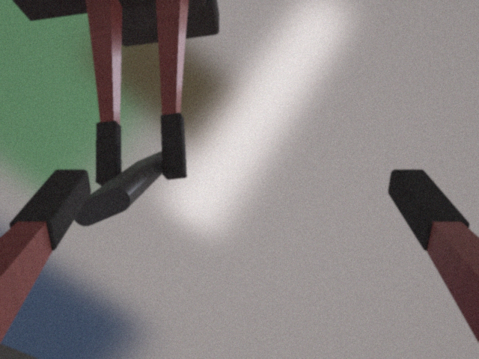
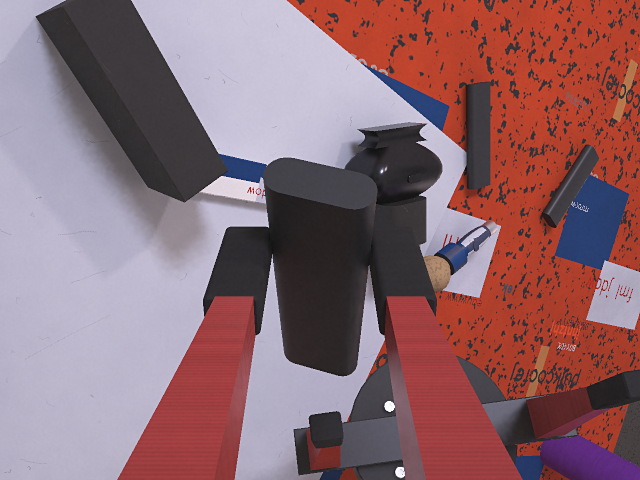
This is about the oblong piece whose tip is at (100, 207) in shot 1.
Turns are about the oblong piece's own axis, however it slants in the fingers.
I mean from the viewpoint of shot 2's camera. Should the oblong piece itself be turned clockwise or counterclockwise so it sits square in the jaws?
counterclockwise
